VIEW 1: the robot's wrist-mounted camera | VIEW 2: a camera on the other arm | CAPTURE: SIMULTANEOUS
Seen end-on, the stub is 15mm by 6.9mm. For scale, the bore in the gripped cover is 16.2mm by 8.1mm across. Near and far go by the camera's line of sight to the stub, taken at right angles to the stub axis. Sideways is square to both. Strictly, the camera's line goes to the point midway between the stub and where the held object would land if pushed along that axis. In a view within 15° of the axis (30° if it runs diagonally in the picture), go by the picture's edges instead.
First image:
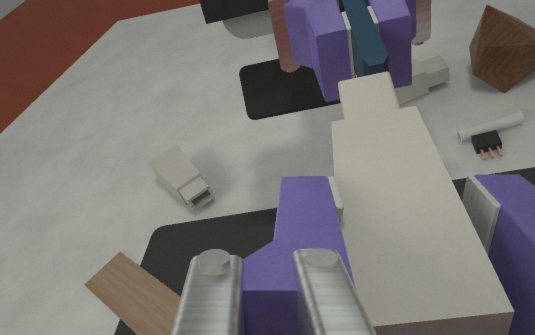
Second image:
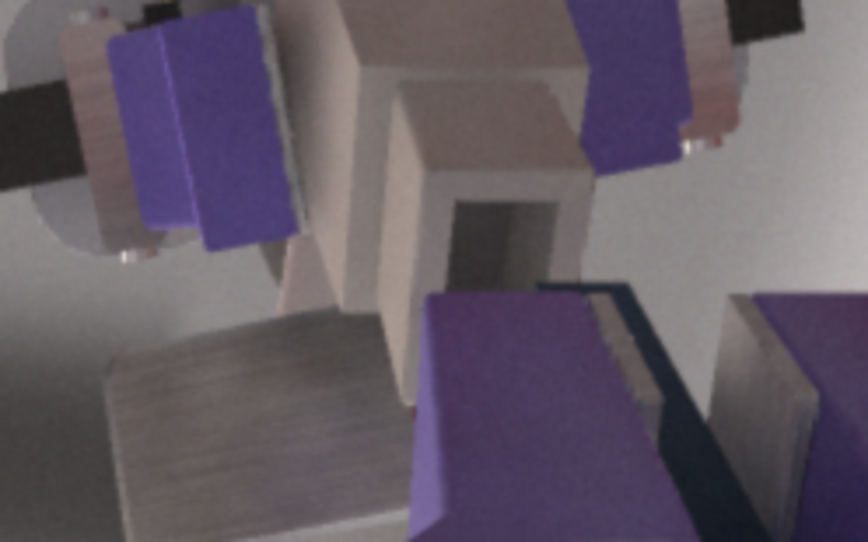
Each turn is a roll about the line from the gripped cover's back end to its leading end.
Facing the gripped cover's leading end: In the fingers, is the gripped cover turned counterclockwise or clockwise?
Clockwise
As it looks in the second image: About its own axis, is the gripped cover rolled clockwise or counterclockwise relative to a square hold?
Clockwise
